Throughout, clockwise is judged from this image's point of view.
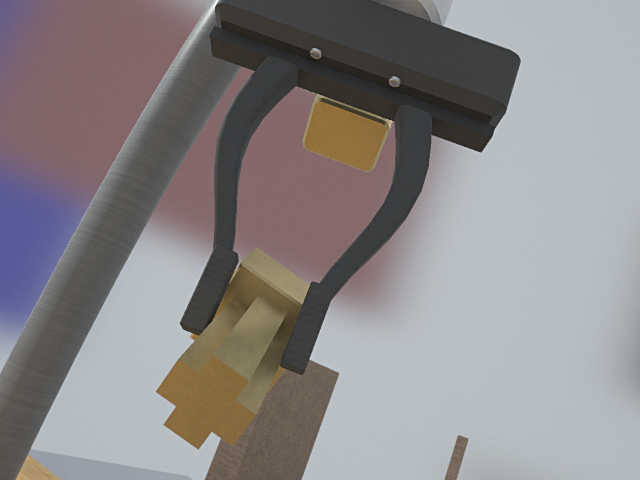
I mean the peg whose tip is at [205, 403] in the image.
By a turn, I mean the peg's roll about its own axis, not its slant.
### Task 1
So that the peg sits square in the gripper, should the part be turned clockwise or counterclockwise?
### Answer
counterclockwise
